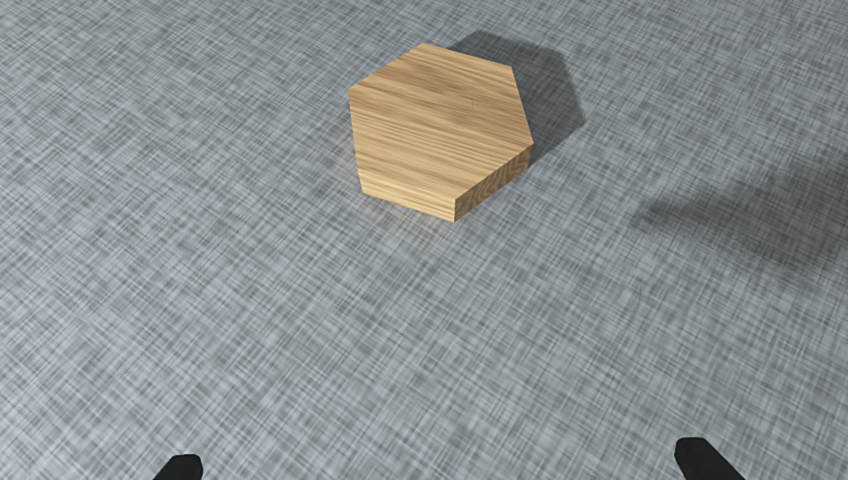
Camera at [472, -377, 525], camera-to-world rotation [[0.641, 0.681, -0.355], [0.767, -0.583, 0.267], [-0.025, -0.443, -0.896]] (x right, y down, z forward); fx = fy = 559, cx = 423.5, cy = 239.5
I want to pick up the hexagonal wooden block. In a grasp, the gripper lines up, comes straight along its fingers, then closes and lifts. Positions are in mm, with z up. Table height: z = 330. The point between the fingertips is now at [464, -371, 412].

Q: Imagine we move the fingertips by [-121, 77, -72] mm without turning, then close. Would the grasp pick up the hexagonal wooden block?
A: No

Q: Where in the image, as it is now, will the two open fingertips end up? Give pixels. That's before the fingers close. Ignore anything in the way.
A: [283, 113] and [496, 104]

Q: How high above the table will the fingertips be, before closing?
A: 10 mm
